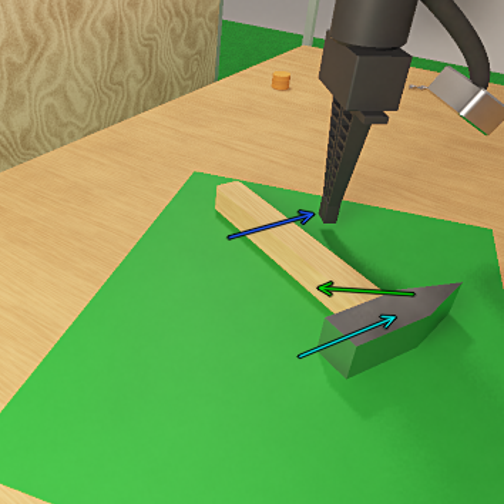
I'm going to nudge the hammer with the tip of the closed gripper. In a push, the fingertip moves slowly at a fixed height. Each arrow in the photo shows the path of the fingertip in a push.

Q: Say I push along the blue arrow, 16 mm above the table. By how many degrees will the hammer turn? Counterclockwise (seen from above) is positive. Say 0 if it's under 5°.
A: -25
